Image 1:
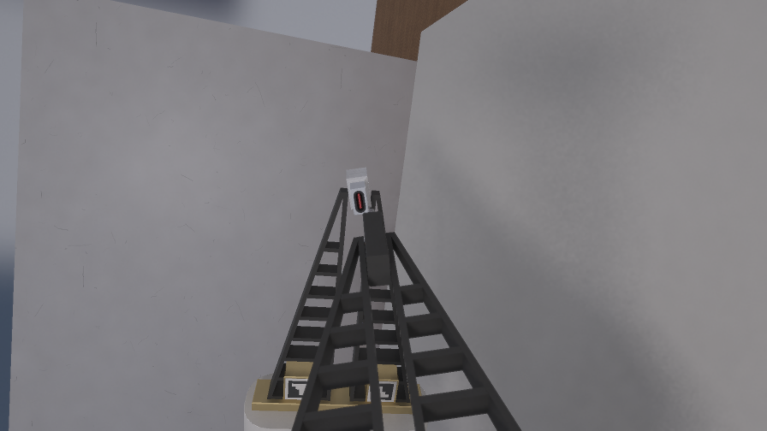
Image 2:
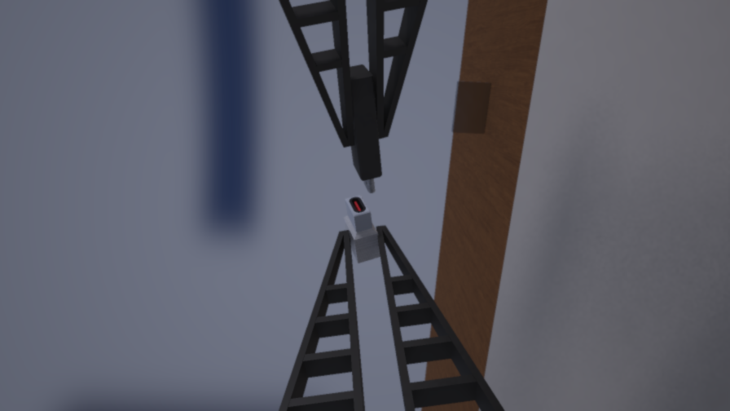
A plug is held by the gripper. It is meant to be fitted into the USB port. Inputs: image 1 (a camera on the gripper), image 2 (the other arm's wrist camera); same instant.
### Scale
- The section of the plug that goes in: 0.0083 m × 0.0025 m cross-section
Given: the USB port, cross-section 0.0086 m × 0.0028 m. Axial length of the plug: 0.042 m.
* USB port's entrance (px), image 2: [357, 204]
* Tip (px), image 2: [369, 187]
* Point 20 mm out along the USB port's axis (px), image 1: [361, 221]
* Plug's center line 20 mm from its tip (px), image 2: [363, 137]
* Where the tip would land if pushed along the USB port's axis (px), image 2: [371, 207]
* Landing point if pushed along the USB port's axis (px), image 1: [371, 208]
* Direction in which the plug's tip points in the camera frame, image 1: [-0.07, -0.42, 0.91]
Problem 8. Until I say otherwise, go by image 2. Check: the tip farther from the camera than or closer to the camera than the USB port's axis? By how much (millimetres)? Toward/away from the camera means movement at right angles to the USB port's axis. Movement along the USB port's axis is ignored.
2.8 mm closer
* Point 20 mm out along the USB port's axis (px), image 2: [350, 158]
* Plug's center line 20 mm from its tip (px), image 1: [374, 239]
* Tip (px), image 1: [372, 217]
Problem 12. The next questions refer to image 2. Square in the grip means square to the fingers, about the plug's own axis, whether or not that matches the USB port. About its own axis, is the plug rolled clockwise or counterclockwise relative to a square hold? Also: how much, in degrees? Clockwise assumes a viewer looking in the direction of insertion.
3° clockwise
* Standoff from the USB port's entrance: 8.9 mm
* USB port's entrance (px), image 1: [359, 201]
